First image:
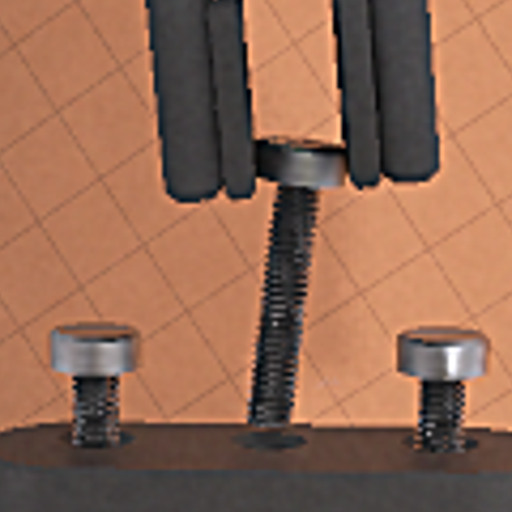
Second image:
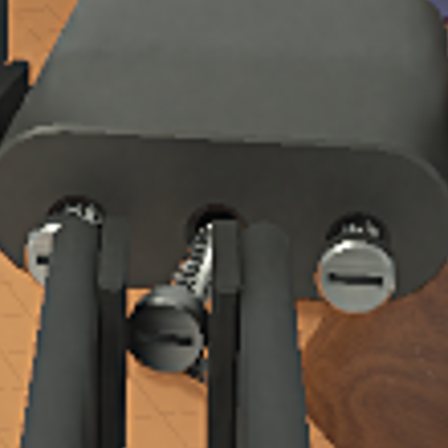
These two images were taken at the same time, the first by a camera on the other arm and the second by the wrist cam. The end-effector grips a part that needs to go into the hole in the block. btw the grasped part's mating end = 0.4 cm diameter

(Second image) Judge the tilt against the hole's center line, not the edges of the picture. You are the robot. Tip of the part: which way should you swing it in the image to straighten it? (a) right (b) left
b
